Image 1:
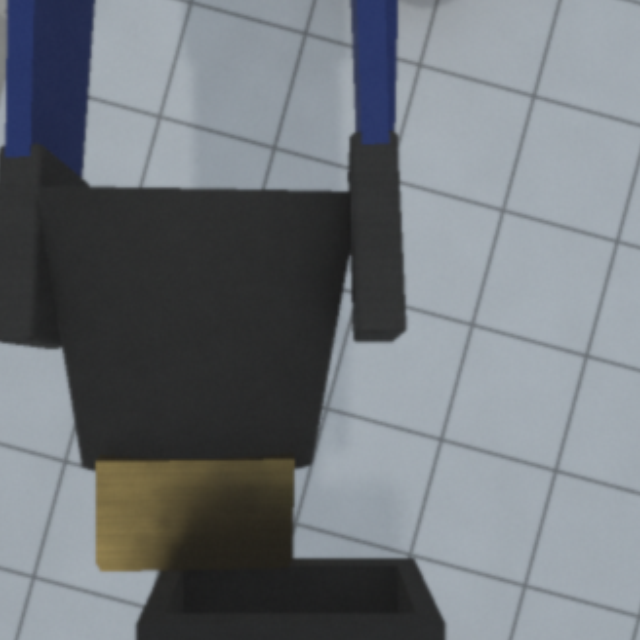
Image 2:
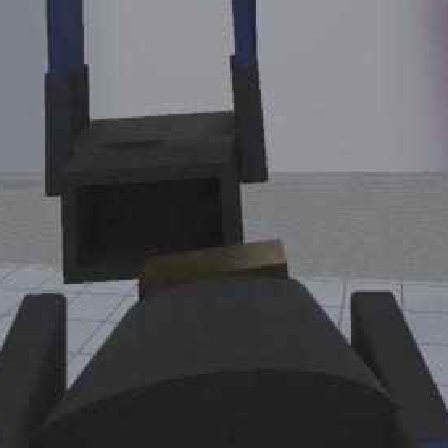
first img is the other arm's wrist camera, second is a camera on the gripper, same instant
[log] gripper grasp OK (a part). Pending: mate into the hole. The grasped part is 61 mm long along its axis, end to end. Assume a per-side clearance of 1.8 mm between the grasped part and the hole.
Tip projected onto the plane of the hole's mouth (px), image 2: (219, 278)

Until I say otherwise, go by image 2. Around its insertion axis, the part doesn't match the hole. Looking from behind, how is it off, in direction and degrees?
Counter-clockwise by 4.3°

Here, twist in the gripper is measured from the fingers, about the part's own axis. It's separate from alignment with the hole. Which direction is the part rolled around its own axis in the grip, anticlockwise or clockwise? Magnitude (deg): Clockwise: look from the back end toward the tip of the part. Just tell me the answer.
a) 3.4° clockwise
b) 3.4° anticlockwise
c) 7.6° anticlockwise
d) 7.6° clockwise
c
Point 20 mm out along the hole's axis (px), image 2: (137, 262)

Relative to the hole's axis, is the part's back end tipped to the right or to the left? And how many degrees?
Left, 2.3°

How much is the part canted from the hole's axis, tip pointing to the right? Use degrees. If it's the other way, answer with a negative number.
2.3
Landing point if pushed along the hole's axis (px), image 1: (197, 556)

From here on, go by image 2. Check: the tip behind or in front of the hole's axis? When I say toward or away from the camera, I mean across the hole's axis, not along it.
Behind

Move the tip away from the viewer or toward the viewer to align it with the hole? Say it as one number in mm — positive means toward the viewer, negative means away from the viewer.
9.7
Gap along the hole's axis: 1.1 mm
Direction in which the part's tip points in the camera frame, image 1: [-0.02, 1.00, 0.05]
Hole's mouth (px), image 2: (149, 222)
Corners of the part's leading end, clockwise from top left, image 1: (115, 533), (282, 530), (288, 568), (101, 572)
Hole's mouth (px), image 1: (290, 587)

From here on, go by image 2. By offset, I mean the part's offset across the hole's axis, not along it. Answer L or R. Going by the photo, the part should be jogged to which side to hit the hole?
L

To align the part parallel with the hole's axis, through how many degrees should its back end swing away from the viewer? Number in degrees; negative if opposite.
6.9

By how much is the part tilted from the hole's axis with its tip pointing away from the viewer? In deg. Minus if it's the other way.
6.9
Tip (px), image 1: (197, 550)
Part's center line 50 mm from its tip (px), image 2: (211, 402)
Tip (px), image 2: (219, 280)
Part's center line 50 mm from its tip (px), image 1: (200, 253)
